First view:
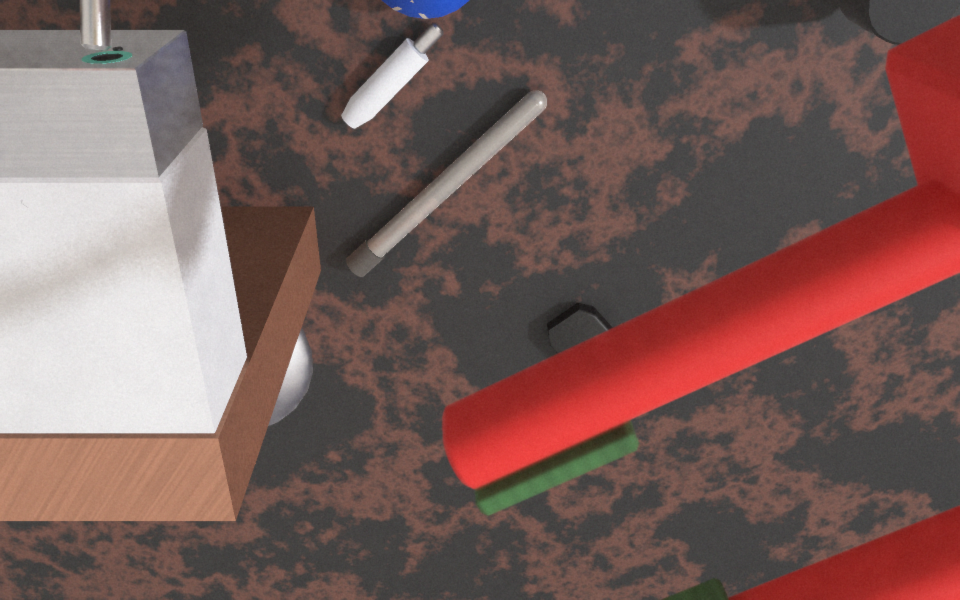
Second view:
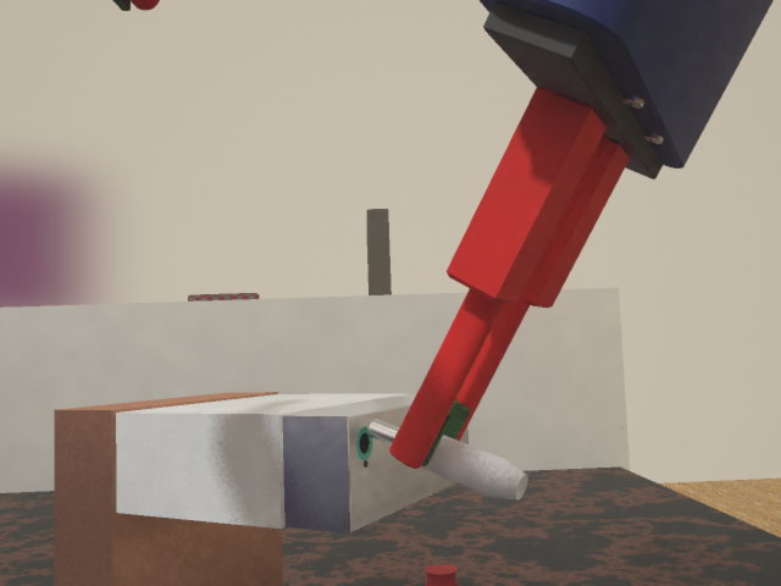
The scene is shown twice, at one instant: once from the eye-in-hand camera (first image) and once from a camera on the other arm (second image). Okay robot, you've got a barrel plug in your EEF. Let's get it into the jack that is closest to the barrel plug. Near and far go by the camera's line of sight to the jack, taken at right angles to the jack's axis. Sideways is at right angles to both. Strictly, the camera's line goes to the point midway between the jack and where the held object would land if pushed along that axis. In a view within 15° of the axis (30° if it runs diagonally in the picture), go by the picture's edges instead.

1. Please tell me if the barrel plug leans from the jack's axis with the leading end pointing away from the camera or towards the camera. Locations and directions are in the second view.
away
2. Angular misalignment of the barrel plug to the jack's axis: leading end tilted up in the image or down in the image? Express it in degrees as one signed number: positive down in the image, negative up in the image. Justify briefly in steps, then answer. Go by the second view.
Leading end at [371, 426]
30 mm back along its center line: [461, 462]
If it were straight, that would be at [468, 428]
The difference has a component of 34.4 px down in the image
At about 3.79 px/mm, that's 34.4 / 3.79 = 9.1 mm
Its tail end leans asin(9.1 / 30) = 18° that way, so its leading end points up in the image
Final answer: -18
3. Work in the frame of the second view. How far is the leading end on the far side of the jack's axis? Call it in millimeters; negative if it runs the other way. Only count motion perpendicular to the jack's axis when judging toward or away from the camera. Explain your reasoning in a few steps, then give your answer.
The second view: leading end at [371, 426], jack at [364, 443]
The first view: leading end at [96, 49], jack at [107, 57]
Let g be the gap along the axis, d the offset away from the second view's camera, and s the offset downward in the second view
s ≈ -4.8 mm
In the second view it looks 1.9 mm out along the axis: 0.87 g + 0.49 d + 0.01 s = 1.9
In the first view it looks -1.7 mm across the axis (right is positive): -0.85 d + 0.52 s = -1.7
Solving: g = 2.8 mm, d = -0.9 mm
Final answer: -0.9
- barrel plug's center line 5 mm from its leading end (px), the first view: [95, 23]
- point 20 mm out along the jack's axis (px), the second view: [426, 445]
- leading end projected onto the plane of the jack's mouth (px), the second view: [363, 426]
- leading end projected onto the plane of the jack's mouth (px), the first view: [99, 63]
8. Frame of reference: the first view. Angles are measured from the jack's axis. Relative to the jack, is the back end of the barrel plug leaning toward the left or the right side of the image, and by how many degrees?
Toward the right side, 11 degrees
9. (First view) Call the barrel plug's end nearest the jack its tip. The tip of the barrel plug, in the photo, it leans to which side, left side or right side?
left
